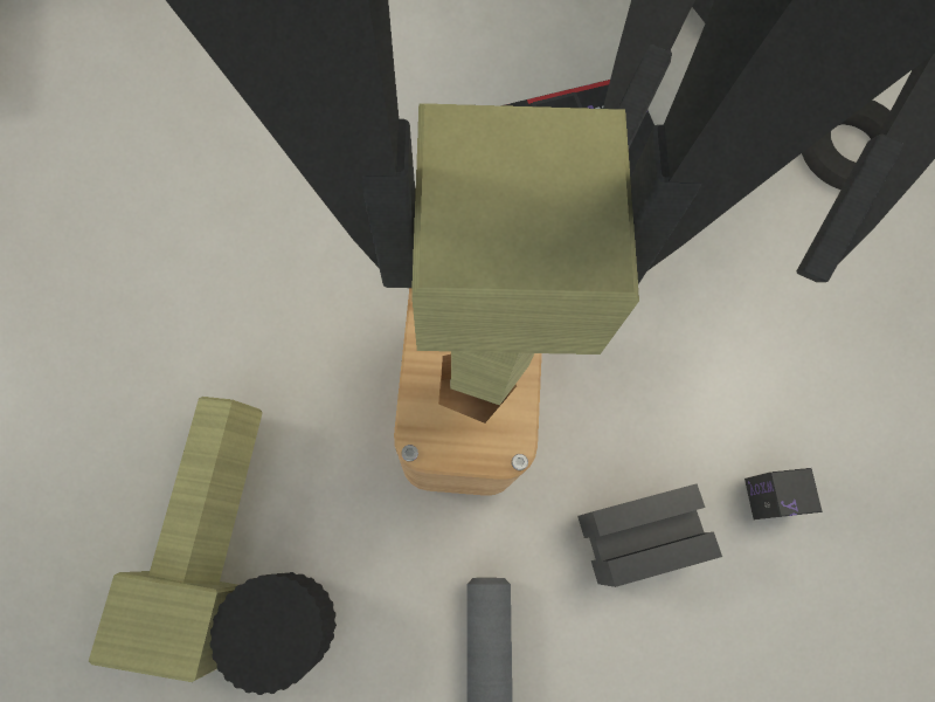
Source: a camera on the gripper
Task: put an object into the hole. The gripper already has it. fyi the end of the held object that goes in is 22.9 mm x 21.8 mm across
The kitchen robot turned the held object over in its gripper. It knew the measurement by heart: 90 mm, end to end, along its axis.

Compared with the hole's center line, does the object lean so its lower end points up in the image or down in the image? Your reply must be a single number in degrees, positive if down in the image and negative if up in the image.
1
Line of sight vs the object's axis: 17°
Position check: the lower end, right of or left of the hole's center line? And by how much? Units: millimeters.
Right, 2 mm
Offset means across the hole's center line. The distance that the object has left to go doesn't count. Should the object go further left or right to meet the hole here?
left
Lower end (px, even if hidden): (485, 365)
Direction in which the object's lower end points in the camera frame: [-0.03, 0.31, 0.95]
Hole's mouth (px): (474, 382)
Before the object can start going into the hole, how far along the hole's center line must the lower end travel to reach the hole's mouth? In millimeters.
Unclear when looking along the axis: roughly 16 to 39 mm. A look from the side would help.
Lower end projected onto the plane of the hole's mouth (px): (479, 387)
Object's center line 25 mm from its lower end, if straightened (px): (493, 338)
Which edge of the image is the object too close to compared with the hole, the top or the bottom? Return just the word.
bottom
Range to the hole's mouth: 21.6 cm
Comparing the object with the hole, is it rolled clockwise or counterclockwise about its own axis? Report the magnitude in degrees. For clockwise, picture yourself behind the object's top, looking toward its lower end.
Counterclockwise, 4°
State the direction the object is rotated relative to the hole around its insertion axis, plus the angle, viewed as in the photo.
counterclockwise, 4°
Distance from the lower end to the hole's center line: 2 mm
